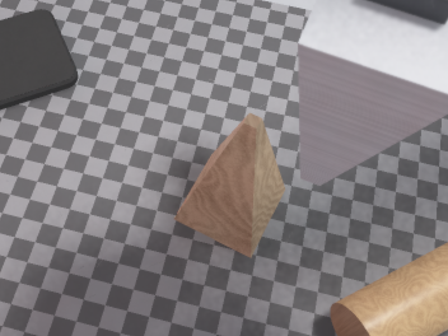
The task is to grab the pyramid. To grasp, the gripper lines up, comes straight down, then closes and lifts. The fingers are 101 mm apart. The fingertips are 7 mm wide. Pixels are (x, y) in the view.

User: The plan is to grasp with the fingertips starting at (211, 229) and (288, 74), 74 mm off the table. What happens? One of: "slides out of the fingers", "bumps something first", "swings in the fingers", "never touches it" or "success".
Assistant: success
